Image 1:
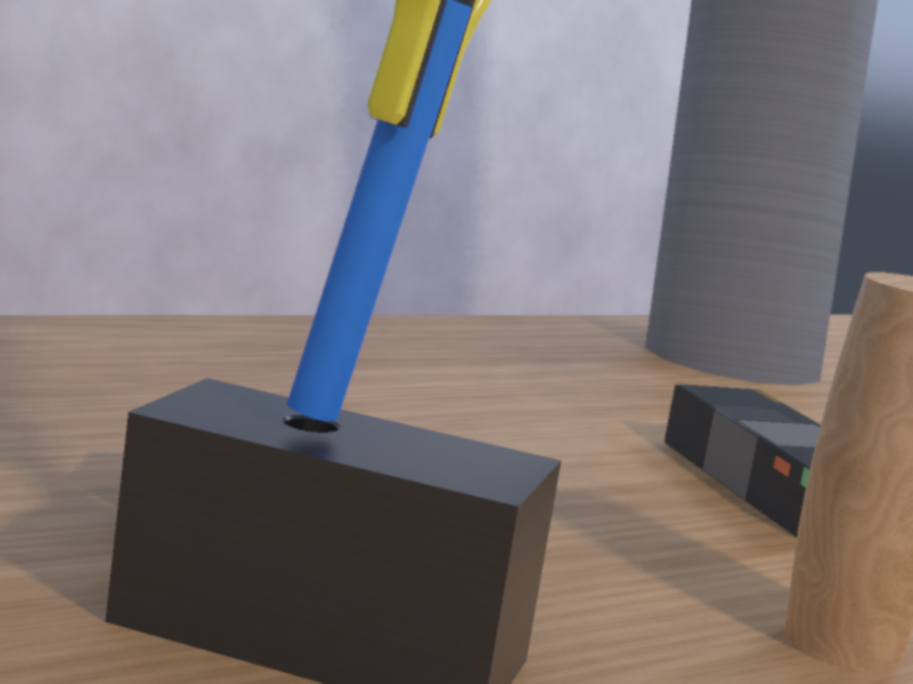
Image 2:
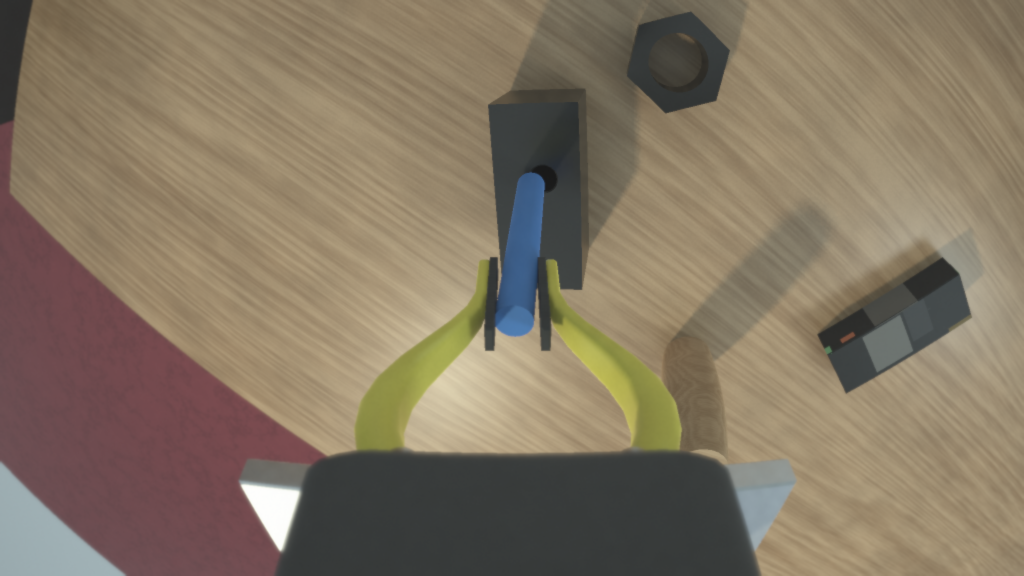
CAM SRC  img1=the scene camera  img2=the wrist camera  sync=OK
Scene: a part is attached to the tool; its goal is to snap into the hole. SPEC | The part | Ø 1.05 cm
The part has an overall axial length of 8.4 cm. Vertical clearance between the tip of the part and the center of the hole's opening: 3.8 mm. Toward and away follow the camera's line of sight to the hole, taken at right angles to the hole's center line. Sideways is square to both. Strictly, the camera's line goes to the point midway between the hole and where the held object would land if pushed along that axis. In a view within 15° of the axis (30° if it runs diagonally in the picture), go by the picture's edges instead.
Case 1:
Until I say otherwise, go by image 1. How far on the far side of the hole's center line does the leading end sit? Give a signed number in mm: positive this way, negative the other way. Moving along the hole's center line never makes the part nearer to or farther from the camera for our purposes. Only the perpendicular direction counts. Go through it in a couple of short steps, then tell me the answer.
Image 1: leading end at (312, 411), hole at (311, 423)
Image 2: leading end at (531, 184), hole at (543, 179)
Let g be the gap along the axis, d the offset away from image 1's camera, and s the offset to the right in image 1
s ≈ -0.2 mm
In image 1 it looks 2.4 mm out along the axis: 0.96 g + 0.28 d = 2.4
In image 2 it looks 4.2 mm out along the axis: 0.31 g - 0.71 d + 0.64 s = 4.2
Solving: g = 3.8 mm, d = -4.4 mm
=> -4.4
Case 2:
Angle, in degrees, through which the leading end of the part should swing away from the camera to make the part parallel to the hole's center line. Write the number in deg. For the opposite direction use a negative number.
2
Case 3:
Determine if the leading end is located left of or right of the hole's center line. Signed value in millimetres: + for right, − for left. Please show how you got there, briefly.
Leading end at (312, 411), hole at (311, 423)
Gap along the axis ≈ 3.8 mm
Pushed straight in, it lands at (309, 429)
Its miss has a component of 1.2 px left
Scale that way ≈ 5.04 px/mm
Offset = 1.2 / 5.04 = 0.2 mm
=> -0.2
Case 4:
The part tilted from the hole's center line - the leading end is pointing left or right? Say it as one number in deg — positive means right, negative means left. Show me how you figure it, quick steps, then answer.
Leading end at (312, 411)
50 mm back along its center line: (390, 169)
If it were straight, that would be at (346, 160)
The difference has a component of 44.6 px right
At about 5.24 px/mm, that's 44.6 / 5.24 = 8.5 mm
Its rear end leans asin(8.5 / 50) = 10° that way, so its leading end points left
=> -10
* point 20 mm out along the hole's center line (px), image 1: (324, 327)
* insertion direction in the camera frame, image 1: [-0.15, 0.96, 0.22]
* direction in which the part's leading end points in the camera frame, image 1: [-0.31, 0.94, 0.16]
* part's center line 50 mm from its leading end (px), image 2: (522, 252)
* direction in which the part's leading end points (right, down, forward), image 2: [0.07, -0.58, 0.81]
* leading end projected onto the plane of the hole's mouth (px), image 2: (532, 182)
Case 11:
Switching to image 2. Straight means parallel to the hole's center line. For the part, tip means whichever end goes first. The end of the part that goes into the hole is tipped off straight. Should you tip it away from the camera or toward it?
away
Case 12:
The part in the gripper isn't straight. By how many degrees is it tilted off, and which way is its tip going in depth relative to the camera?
5°, tip toward the camera
